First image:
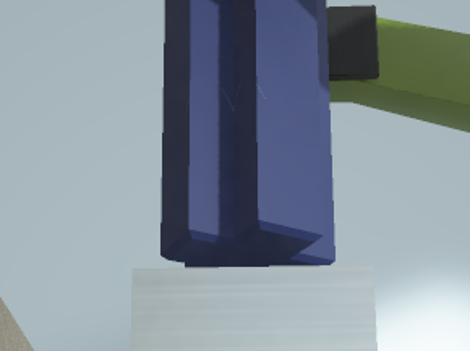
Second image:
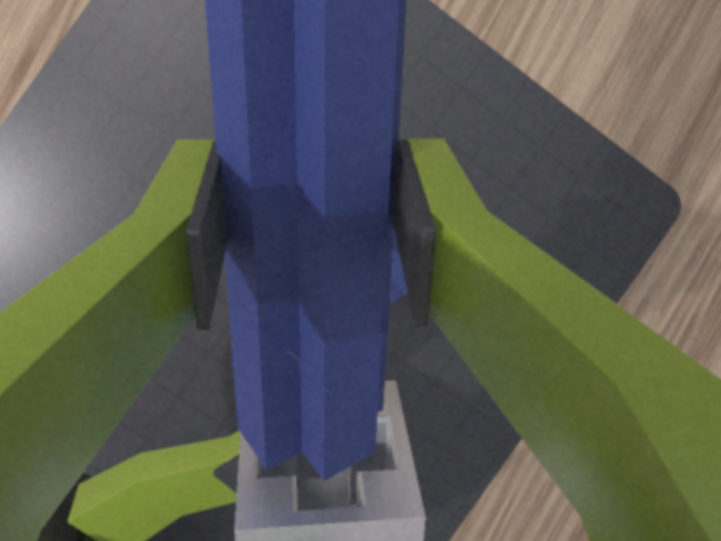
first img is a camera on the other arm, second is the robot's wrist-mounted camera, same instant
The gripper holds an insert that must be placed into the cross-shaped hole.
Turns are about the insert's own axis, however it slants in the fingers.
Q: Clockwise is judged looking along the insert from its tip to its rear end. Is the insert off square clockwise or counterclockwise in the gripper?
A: Clockwise
